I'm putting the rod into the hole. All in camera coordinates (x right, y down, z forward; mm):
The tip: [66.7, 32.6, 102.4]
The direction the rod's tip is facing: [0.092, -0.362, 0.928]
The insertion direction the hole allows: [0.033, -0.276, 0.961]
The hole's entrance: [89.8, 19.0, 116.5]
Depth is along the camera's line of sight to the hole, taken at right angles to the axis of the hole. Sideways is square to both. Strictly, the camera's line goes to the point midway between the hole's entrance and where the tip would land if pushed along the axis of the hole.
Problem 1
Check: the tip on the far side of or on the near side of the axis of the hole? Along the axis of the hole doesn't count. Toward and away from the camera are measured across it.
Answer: Near side
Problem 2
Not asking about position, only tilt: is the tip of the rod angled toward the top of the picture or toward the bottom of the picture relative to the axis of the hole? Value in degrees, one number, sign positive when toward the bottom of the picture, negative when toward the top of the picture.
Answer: -6
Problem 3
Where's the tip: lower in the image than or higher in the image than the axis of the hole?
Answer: Lower
